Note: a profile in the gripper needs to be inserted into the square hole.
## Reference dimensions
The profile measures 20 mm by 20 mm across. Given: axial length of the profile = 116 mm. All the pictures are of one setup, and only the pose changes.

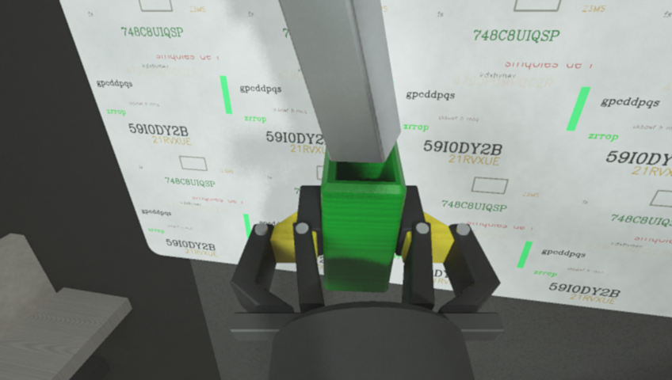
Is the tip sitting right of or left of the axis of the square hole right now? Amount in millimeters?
0.0 mm
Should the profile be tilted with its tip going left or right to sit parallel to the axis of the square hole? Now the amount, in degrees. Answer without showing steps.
Left, 15 degrees
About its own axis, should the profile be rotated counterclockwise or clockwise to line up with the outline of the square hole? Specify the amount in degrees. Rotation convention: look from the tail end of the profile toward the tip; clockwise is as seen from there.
Counterclockwise, 23 degrees
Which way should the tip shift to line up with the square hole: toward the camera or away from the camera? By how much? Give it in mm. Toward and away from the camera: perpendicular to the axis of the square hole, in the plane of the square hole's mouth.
Away, 0.1 mm
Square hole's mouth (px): (364, 163)
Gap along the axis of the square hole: 7.9 mm

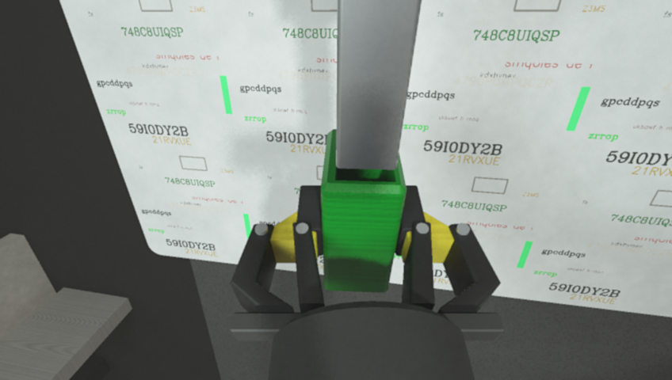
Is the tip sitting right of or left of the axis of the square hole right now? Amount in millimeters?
0.0 mm
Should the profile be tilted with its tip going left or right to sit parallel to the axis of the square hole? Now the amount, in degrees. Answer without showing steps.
0 degrees
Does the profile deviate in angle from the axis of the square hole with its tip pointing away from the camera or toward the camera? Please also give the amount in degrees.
0 degrees
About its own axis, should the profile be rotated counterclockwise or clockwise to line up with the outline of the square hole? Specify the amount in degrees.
0 degrees
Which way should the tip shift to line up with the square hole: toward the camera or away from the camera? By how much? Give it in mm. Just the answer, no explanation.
0.0 mm
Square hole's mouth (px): (364, 163)
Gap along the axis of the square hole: 4.9 mm

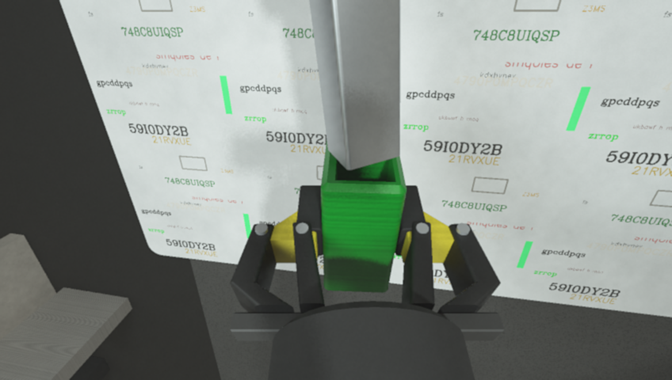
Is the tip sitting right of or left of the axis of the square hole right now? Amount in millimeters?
Left, 1.0 mm
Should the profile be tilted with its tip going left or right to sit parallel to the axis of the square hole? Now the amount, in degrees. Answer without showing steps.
Left, 7 degrees
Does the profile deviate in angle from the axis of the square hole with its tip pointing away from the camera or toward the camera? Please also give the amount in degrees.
Toward, 7 degrees
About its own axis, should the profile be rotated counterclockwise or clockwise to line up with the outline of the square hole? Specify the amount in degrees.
Clockwise, 24 degrees
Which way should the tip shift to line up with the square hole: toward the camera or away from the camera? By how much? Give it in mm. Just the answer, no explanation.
Toward, 1.4 mm
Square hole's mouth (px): (364, 163)
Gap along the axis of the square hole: 4.1 mm

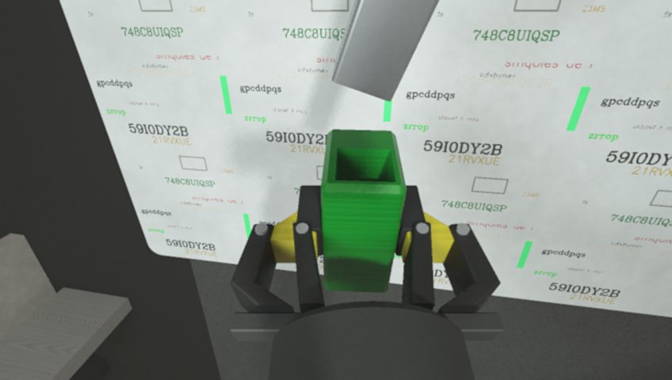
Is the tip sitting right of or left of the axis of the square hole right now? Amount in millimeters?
Left, 2.9 mm
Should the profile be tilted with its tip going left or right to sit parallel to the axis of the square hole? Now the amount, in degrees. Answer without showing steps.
Right, 18 degrees
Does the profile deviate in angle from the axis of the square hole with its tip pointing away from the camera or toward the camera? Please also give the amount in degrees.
0 degrees
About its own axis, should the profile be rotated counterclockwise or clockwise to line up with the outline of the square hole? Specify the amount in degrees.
Counterclockwise, 1 degree
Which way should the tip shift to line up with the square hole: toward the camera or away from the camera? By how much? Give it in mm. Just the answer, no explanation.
Toward, 9.7 mm
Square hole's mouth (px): (364, 163)
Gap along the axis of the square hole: 27.0 mm

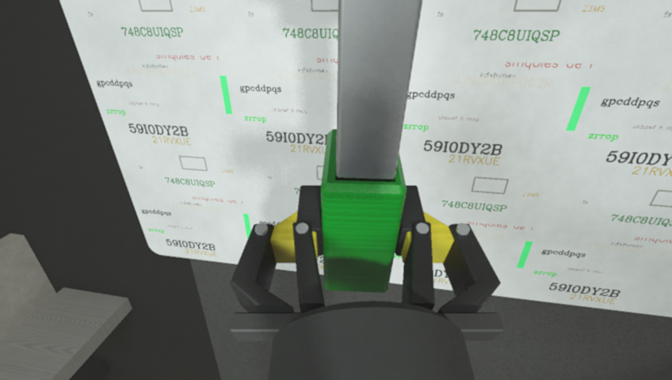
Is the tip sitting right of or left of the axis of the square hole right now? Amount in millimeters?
0.0 mm
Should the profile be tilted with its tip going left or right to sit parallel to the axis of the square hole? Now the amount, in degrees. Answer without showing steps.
0 degrees
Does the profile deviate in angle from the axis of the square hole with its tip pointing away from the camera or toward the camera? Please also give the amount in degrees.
0 degrees
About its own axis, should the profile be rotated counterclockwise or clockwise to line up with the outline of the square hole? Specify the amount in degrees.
0 degrees
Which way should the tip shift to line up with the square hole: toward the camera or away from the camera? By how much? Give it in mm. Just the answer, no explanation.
0.0 mm
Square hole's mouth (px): (364, 163)
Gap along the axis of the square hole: 1.1 mm

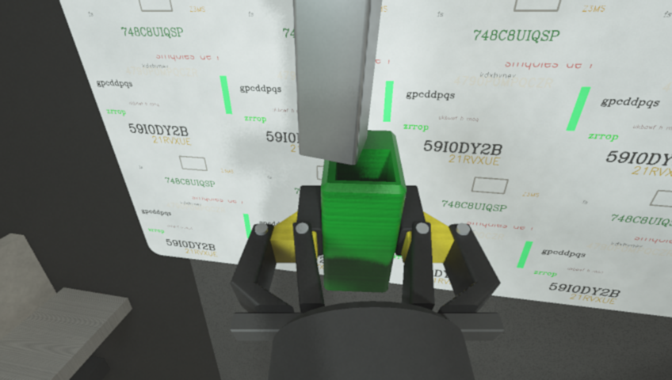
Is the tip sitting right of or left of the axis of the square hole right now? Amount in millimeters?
Left, 11.0 mm
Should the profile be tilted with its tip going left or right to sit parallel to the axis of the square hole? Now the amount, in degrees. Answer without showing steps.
Right, 2 degrees
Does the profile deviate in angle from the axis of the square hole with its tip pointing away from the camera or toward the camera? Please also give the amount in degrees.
0 degrees
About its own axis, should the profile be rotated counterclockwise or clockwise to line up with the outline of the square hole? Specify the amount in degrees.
Counterclockwise, 13 degrees
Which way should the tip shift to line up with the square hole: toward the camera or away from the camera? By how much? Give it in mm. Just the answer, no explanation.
Toward, 1.4 mm
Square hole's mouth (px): (364, 163)
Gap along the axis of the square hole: 6.7 mm

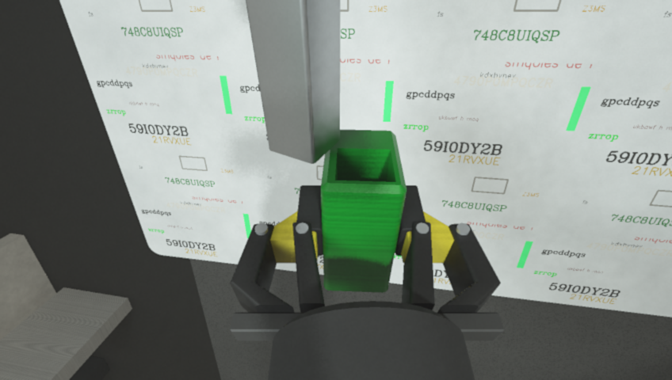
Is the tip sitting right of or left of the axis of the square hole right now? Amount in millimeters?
Left, 21.8 mm
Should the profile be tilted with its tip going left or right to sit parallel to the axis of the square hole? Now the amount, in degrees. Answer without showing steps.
Left, 1 degree
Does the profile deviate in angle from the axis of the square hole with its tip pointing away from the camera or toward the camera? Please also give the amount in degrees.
0 degrees
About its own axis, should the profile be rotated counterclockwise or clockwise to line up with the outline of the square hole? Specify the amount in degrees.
Counterclockwise, 27 degrees
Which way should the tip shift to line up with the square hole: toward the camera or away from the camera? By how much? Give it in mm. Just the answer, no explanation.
Toward, 8.7 mm
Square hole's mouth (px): (364, 163)
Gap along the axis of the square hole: 2.9 mm

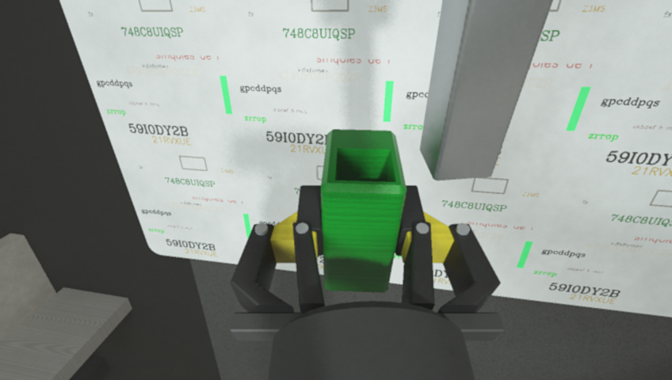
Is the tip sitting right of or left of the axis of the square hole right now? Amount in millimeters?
Right, 30.7 mm
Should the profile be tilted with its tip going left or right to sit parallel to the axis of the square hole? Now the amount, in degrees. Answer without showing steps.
Left, 2 degrees
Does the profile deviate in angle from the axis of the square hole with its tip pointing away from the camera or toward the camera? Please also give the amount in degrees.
Away, 2 degrees
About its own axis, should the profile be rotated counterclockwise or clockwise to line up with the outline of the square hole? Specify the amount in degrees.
Clockwise, 6 degrees
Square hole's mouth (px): (364, 163)
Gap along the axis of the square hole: 1.8 mm
